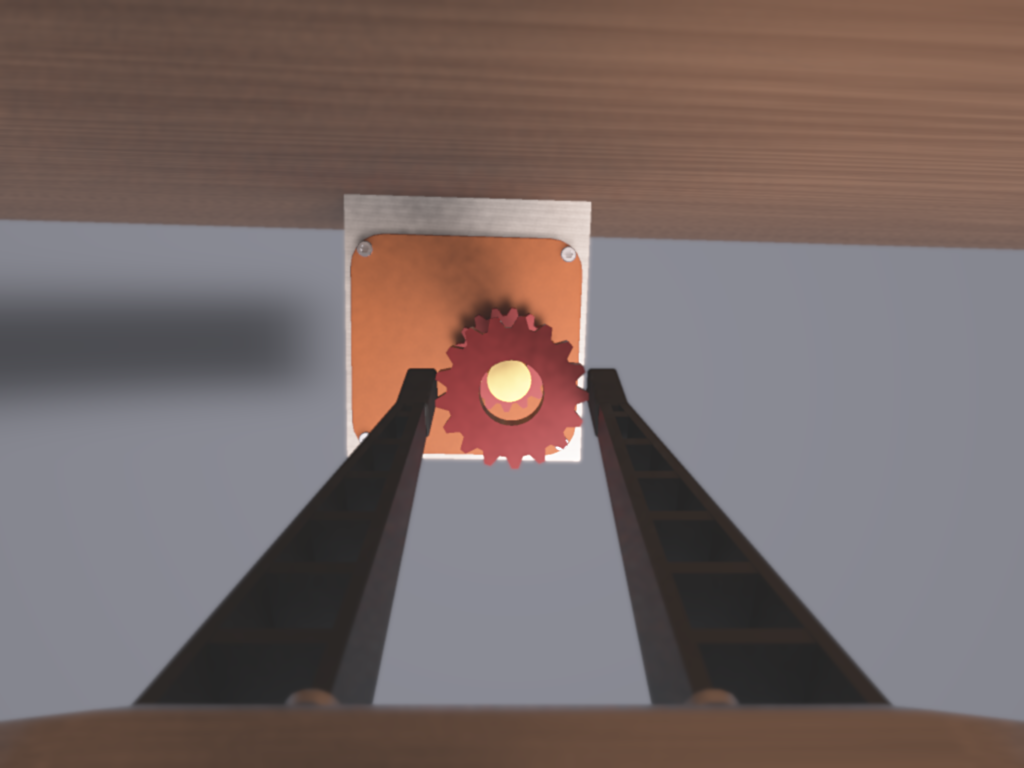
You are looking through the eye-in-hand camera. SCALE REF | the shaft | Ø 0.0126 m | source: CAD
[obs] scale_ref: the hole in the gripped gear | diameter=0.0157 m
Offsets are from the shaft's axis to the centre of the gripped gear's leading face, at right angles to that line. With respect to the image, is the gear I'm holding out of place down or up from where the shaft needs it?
up
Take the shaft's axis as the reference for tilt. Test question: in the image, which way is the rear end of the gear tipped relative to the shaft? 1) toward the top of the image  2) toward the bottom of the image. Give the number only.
1
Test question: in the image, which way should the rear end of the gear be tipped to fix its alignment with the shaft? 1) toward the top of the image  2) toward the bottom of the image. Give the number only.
2
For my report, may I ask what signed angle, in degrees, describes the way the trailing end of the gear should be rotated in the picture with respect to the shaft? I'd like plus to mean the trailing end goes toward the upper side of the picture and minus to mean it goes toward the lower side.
-3°
